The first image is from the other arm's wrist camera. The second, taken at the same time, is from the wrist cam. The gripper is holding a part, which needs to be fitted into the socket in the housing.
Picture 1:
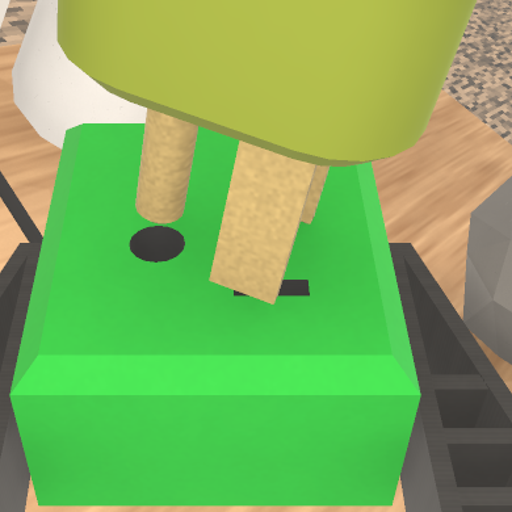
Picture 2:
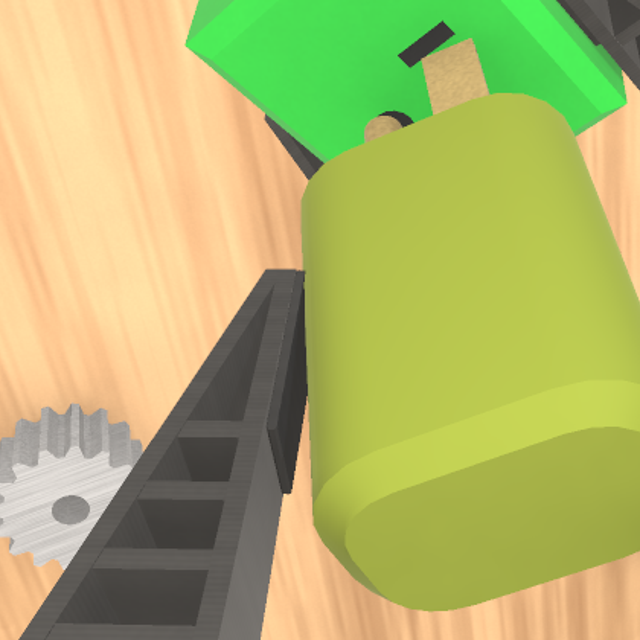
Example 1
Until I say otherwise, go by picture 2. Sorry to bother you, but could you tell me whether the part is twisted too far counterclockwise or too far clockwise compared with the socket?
Clockwise

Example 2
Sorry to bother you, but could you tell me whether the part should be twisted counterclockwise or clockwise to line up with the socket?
Counterclockwise

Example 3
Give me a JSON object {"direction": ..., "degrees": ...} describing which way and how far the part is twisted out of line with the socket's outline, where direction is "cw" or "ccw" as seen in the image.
{"direction": "cw", "degrees": 20}

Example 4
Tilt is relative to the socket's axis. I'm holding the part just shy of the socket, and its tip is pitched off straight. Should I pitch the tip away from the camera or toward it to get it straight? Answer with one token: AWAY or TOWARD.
TOWARD

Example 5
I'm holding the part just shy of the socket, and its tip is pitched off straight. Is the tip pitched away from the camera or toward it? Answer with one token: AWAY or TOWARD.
AWAY

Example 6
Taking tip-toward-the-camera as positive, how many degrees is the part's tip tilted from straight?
-5 degrees

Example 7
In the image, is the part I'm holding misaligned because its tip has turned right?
No

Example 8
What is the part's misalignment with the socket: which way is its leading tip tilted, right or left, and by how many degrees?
Left, 8 degrees
